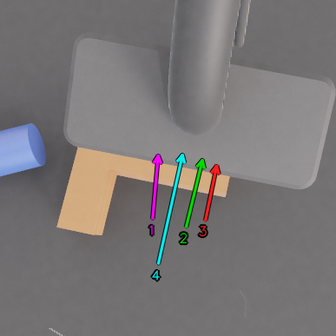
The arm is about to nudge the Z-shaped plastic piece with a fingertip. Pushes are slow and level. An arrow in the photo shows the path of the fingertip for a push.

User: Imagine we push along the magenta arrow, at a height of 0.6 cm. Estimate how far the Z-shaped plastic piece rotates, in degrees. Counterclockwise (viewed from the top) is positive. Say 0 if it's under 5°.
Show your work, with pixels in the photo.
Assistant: The push goes from (152, 218) to (158, 155).
In the photo, it goes mostly up.
The center of mass is at (156, 163).
The push's line passes through the center of mass.
Pushing up, through the center of mass, slides it with almost no turn.
Answer: 0
